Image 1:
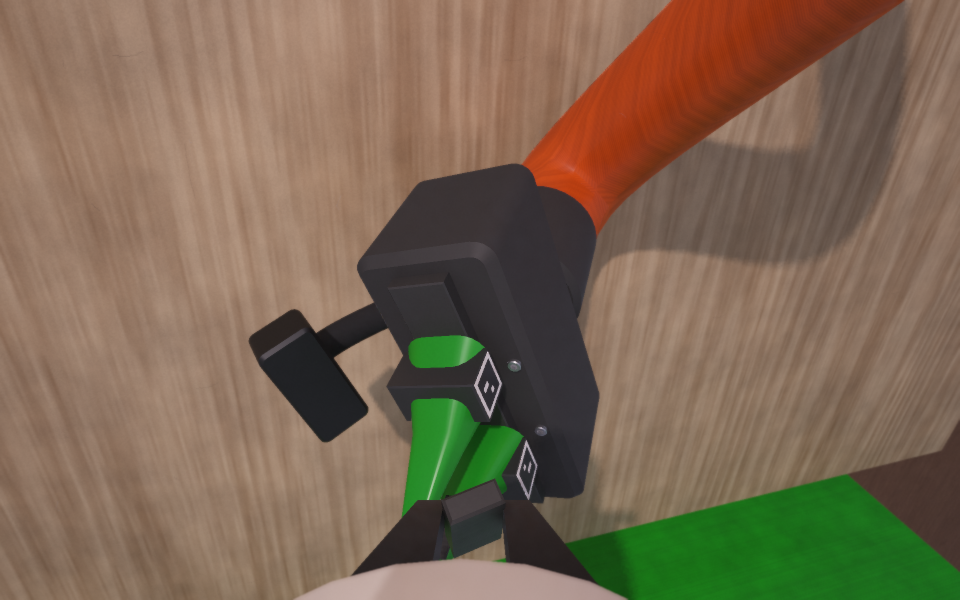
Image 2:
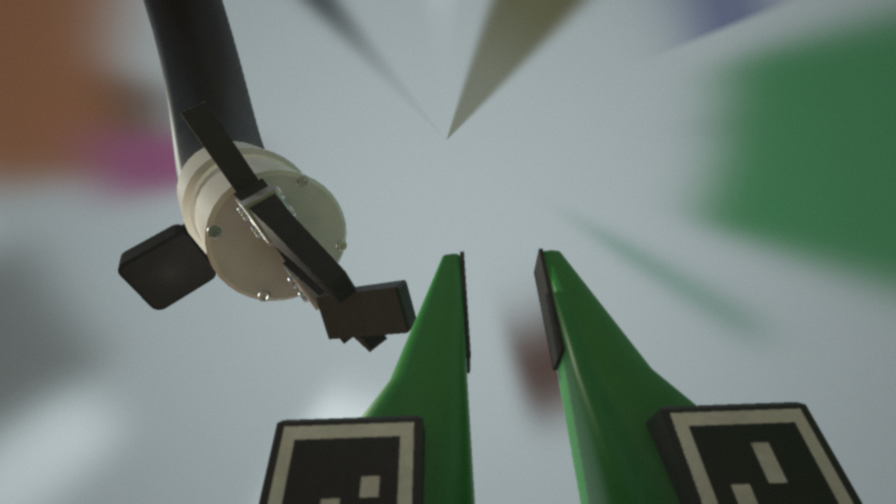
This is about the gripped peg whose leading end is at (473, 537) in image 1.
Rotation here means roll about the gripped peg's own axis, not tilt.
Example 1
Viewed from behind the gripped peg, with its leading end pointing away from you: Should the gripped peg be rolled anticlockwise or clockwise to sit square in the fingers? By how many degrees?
22° clockwise
